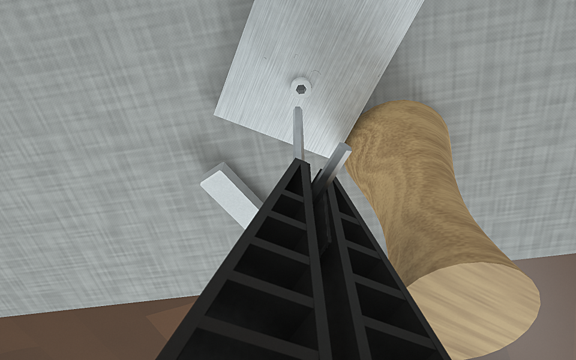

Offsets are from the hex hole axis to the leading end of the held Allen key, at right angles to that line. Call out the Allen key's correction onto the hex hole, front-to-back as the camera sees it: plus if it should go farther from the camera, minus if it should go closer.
-4.2 mm

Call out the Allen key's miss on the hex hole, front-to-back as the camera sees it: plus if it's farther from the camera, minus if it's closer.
+4.2 mm

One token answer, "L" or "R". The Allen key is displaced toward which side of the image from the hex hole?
L

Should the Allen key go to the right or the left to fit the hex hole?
It should go to the right.
